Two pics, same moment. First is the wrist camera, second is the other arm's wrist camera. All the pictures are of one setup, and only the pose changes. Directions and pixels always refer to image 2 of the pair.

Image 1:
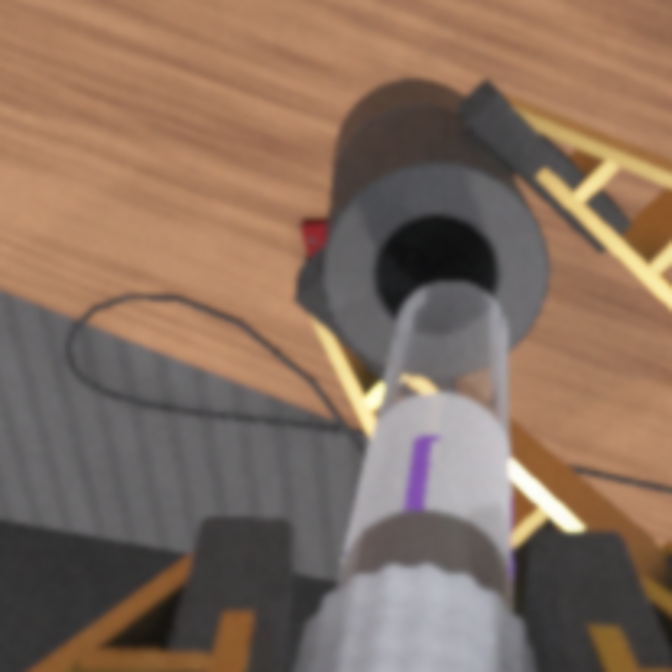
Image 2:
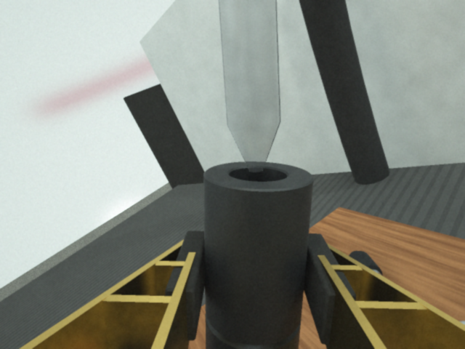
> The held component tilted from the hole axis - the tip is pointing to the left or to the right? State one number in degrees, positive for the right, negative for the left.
5
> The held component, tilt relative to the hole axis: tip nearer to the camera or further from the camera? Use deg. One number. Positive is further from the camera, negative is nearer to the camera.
-3

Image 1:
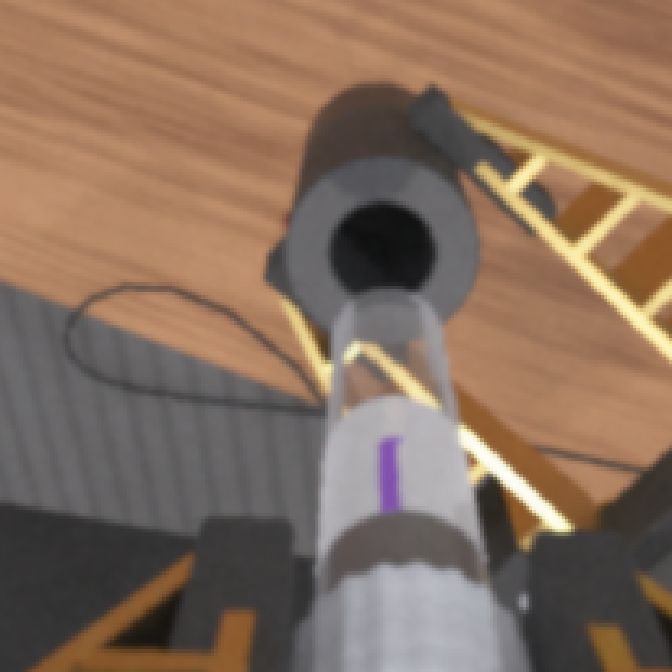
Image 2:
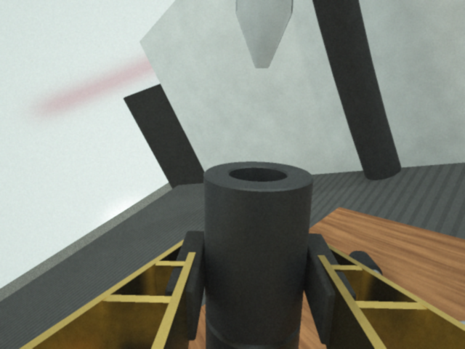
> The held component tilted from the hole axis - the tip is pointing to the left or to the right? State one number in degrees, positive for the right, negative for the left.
0
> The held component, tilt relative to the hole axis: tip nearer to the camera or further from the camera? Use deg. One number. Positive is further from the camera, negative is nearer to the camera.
0
